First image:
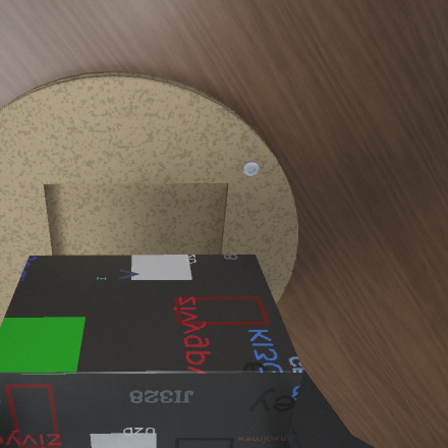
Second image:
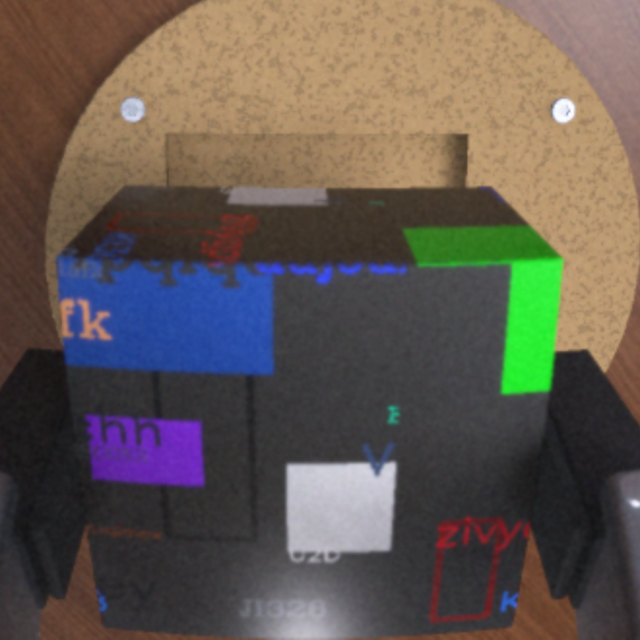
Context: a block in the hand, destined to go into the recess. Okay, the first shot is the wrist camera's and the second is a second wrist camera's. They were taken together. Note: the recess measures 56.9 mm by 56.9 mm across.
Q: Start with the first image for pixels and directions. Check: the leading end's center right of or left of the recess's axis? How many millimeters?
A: Right, 1.9 mm
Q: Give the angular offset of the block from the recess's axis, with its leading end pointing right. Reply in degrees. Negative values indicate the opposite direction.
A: 0
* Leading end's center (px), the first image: (142, 337)
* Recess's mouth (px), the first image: (137, 259)
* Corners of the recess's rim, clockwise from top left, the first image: (43, 184), (228, 183), (214, 322), (60, 323)
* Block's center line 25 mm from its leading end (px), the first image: (143, 425)
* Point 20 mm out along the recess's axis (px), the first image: (136, 299)
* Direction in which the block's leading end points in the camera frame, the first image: [-0.01, -0.47, 0.88]
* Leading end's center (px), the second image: (307, 356)
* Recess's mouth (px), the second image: (316, 278)
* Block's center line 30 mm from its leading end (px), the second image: (308, 463)
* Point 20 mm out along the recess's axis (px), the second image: (318, 318)
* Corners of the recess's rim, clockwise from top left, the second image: (165, 132), (468, 133), (453, 403), (176, 403)
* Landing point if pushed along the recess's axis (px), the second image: (306, 278)
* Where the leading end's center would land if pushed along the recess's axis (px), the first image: (142, 259)
